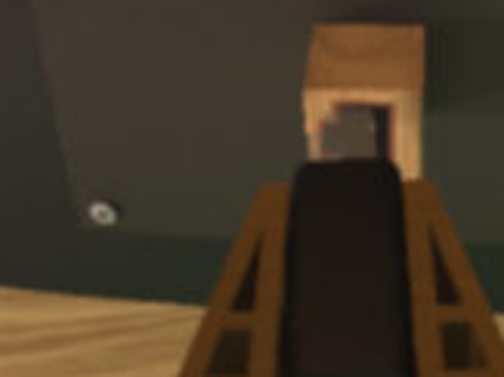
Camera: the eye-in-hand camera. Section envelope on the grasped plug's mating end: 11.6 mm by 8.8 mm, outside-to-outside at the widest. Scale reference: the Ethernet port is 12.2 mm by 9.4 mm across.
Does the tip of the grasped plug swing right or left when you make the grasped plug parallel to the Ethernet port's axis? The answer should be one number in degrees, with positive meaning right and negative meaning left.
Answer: 3
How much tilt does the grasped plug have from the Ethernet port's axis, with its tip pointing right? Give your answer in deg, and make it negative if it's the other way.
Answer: -3
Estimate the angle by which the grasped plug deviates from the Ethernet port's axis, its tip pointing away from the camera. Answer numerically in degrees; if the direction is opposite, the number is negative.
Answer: 4
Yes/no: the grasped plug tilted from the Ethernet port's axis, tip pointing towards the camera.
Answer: no
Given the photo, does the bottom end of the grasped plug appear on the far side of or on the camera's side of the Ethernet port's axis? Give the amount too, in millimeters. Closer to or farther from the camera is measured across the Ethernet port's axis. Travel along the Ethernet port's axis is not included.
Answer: camera's side, 4.9 mm
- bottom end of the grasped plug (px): (350, 144)
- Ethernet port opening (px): (364, 139)
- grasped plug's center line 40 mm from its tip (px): (351, 359)
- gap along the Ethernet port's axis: 7.3 mm
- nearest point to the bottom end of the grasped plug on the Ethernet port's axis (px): (361, 172)
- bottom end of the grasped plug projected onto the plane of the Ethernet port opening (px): (353, 112)
